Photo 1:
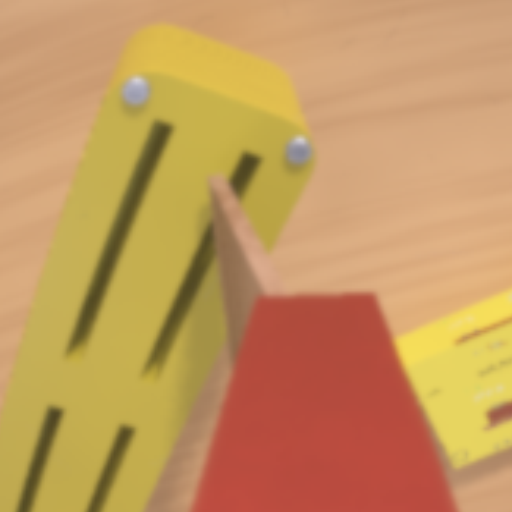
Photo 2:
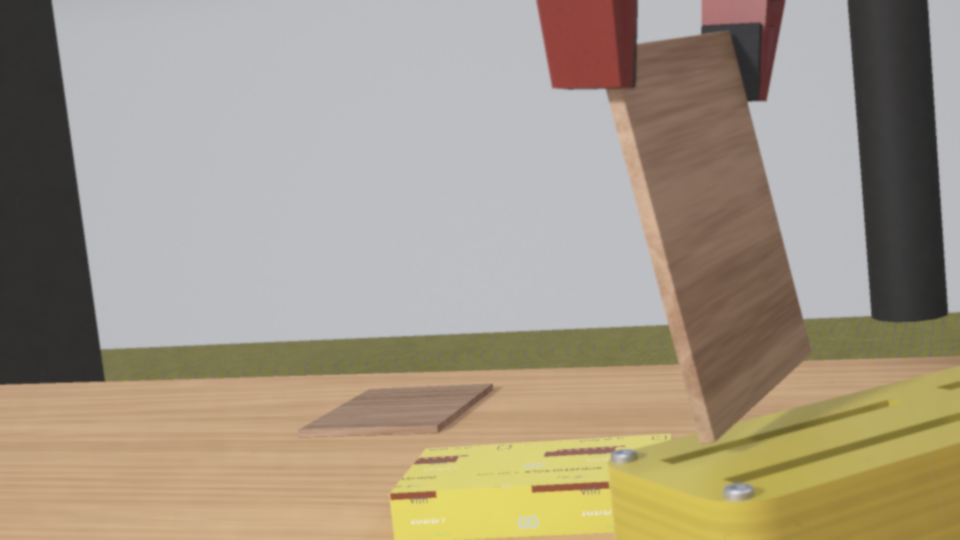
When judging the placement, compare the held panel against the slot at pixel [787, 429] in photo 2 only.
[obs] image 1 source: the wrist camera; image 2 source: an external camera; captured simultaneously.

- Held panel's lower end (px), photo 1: x=230, y=307
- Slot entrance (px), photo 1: x=194, y=276
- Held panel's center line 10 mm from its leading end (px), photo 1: x=238, y=327
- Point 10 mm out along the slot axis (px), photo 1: x=194, y=298
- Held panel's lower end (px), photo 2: x=761, y=394
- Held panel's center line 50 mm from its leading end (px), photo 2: x=706, y=182
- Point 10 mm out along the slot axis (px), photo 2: x=784, y=385
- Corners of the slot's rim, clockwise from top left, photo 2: x=659, y=460, x=888, y=399, x=903, y=402, x=672, y=464
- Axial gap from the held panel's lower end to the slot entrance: 6.4 mm
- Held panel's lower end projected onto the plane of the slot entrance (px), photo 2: x=763, y=421
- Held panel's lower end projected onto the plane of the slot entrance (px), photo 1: x=229, y=293

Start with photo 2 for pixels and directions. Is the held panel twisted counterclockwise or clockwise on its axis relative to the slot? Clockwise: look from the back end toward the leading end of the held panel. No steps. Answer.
Counterclockwise

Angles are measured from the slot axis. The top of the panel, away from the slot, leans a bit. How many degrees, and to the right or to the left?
9° to the left

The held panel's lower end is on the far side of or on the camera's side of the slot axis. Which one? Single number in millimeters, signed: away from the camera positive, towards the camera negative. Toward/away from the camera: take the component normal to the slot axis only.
8.1

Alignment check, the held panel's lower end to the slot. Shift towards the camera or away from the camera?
Towards

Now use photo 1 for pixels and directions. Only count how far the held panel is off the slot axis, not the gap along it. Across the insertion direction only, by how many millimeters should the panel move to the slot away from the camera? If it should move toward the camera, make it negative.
-5.2 mm

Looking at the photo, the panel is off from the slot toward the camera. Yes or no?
No
